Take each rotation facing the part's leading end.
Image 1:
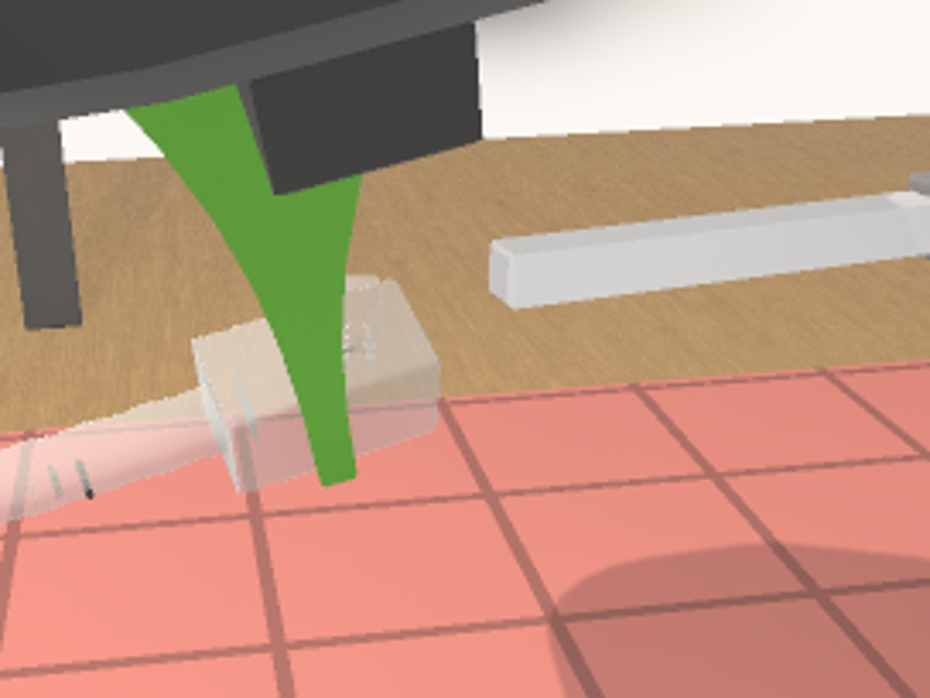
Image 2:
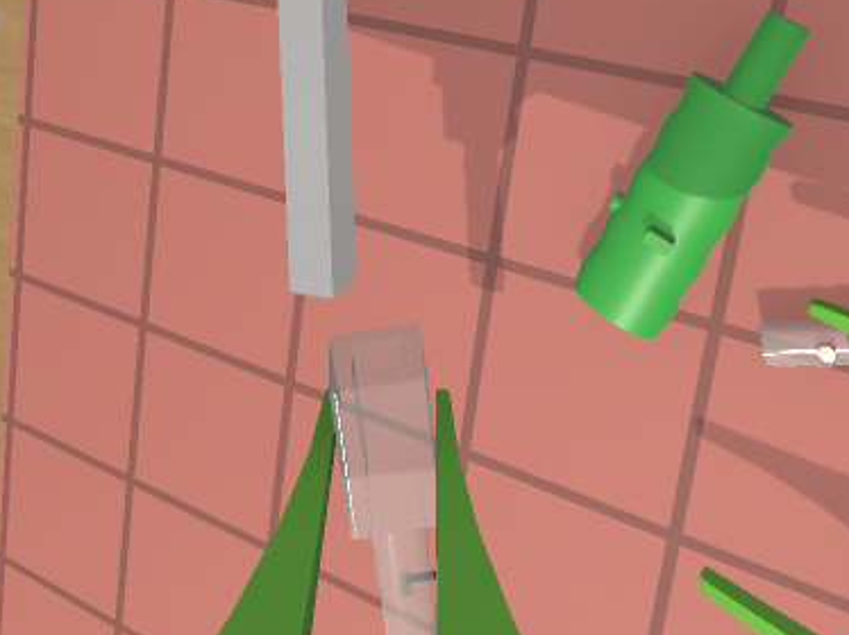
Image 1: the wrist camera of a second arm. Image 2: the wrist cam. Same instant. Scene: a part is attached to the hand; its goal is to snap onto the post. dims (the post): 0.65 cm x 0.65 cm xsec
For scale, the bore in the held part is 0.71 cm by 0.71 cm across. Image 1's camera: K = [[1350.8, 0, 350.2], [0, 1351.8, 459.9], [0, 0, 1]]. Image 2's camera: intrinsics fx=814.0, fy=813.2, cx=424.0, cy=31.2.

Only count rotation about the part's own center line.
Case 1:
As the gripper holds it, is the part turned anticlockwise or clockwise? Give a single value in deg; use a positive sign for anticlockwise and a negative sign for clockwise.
6
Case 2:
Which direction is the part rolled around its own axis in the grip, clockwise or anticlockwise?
anticlockwise
